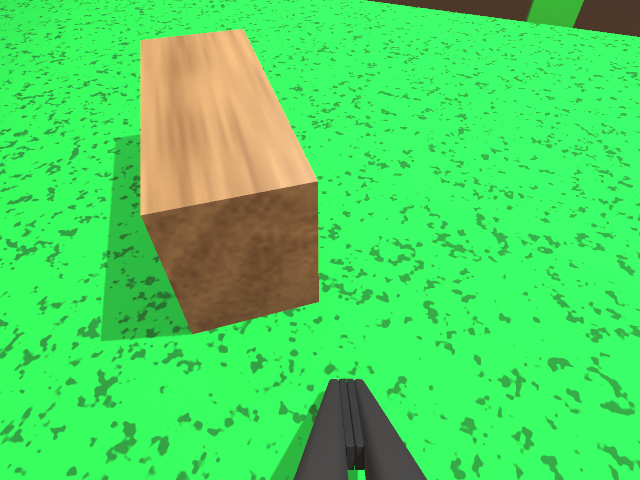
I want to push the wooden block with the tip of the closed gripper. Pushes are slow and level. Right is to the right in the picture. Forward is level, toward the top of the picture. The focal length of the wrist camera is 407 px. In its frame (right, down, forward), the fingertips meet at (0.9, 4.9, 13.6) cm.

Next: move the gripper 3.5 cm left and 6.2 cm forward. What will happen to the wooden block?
It slides along with almost no turn.

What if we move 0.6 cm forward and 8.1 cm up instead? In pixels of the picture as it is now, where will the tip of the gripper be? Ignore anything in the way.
(362, 185)

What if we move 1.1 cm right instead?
(378, 387)

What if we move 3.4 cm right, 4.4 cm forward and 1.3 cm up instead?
(430, 262)
